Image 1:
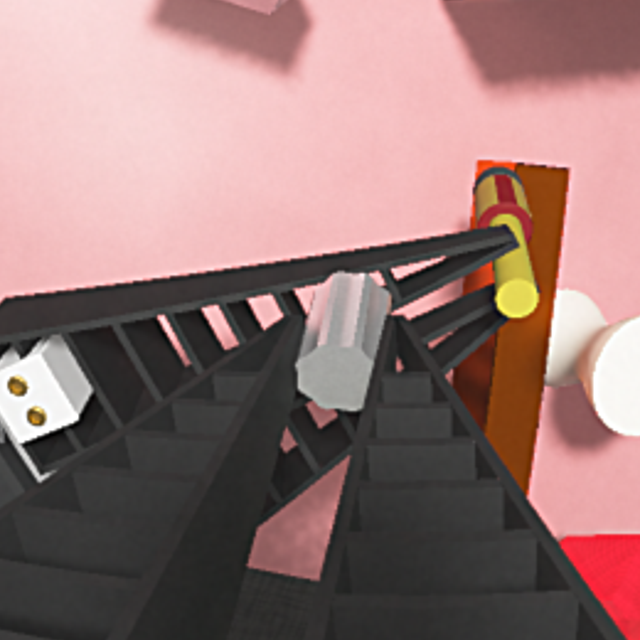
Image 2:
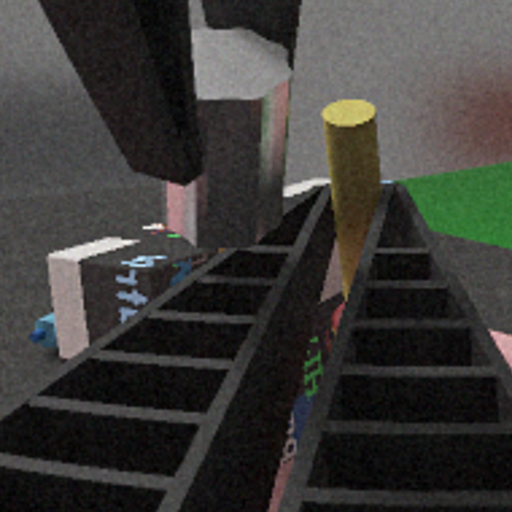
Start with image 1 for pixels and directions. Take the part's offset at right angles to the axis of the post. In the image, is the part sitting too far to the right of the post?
No
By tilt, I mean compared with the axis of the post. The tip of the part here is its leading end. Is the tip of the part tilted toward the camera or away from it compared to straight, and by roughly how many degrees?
Toward the camera, 12°
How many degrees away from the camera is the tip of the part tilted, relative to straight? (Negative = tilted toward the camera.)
-12°
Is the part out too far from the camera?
Yes
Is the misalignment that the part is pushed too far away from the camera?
Yes
